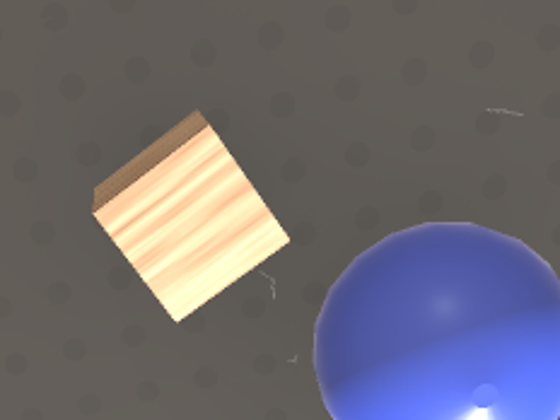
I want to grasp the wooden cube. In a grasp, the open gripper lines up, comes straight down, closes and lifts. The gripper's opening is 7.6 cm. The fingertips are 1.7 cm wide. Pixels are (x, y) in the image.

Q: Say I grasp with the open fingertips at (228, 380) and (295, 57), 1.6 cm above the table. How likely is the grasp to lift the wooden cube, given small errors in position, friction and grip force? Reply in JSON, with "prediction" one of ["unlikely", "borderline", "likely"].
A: {"prediction": "unlikely"}
